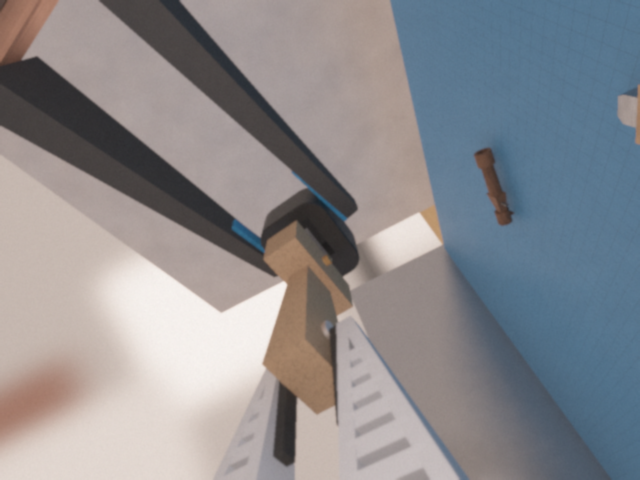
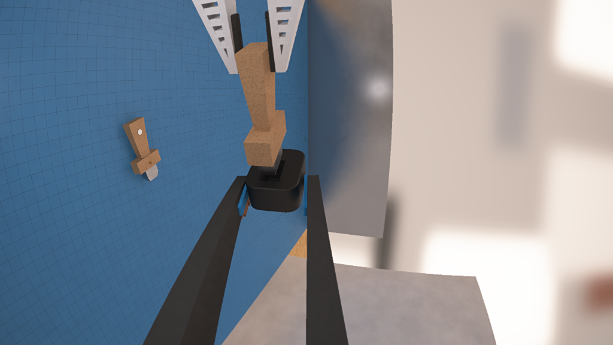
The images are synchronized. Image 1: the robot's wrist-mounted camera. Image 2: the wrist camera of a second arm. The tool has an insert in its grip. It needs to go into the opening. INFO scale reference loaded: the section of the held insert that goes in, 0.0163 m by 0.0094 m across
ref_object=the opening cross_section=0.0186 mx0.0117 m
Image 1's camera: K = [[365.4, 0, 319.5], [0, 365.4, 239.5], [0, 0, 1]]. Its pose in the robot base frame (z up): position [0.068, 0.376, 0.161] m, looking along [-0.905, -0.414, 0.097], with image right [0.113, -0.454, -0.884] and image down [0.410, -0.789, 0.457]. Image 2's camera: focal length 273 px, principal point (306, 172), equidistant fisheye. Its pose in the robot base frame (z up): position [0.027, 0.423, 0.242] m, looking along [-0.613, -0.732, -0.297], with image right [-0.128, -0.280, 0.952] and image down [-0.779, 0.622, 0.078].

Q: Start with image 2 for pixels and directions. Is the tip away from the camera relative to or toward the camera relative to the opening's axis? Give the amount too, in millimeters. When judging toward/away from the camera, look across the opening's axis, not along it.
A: 0 mm
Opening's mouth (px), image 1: (309, 243)
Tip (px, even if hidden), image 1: (309, 244)
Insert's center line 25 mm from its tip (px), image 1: (310, 280)
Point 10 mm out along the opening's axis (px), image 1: (309, 255)
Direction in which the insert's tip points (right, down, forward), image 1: [-0.03, -0.45, 0.89]
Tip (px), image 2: (271, 168)
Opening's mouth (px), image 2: (272, 170)
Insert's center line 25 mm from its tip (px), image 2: (266, 128)
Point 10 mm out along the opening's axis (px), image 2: (269, 155)
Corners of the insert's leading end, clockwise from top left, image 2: (268, 161), (279, 162), (275, 175), (263, 174)
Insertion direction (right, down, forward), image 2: [0.04, 0.77, 0.64]
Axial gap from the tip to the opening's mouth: 1 mm
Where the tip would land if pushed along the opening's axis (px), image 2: (272, 170)
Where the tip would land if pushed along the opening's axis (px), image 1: (309, 243)
